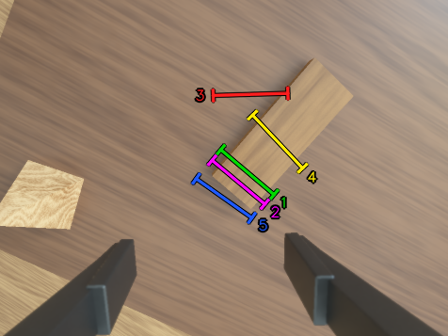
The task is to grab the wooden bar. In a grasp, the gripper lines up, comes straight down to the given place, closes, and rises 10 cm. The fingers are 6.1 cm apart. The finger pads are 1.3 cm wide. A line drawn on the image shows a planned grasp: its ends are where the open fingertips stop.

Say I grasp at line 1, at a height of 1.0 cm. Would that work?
Yes.
